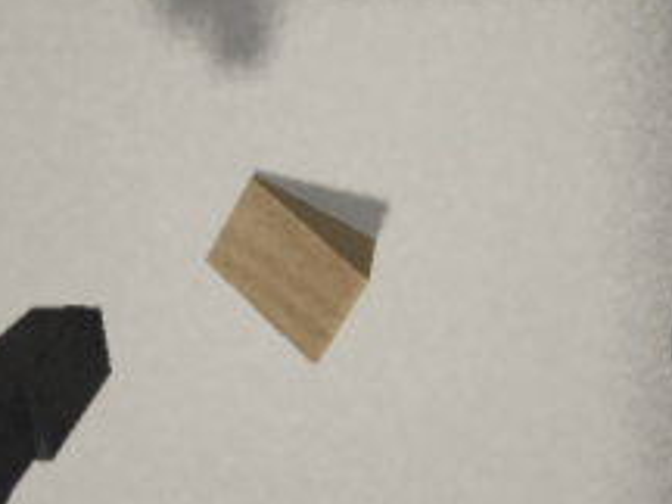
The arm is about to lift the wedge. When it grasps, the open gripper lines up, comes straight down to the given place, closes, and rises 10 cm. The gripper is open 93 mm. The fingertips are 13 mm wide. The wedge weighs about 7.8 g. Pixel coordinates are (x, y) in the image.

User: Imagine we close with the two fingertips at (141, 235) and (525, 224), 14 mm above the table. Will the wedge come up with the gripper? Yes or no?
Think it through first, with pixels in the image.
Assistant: Way in: clear.
The fingers overlap it by 8 mm from their tips.
They meet a corner or a slope.
That's too steep for friction to hold.
Answer: No
